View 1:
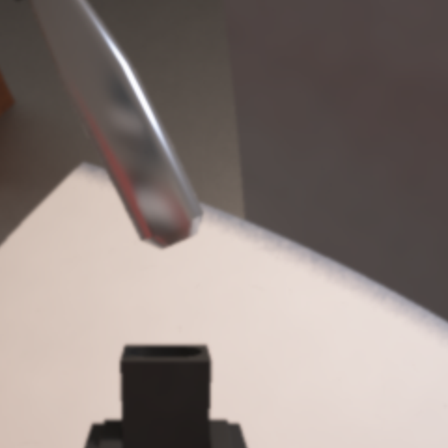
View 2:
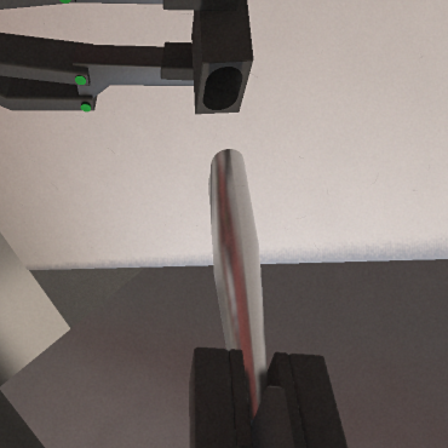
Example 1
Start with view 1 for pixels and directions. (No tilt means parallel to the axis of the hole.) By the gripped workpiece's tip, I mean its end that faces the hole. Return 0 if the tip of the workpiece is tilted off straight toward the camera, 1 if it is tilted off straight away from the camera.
1
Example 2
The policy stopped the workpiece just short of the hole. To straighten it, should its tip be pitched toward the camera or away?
Its tip should be pitched toward the camera.
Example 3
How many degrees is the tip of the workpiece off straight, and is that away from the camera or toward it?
4°, away from the camera
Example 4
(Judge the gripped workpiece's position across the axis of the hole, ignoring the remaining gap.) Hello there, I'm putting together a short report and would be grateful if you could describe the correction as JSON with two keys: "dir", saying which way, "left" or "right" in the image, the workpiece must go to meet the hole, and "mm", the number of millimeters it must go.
{"dir": "left", "mm": 3.1}
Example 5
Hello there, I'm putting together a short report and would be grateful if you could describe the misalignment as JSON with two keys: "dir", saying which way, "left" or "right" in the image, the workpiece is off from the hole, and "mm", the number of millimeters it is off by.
{"dir": "right", "mm": 3.1}
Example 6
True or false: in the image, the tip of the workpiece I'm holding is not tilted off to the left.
True
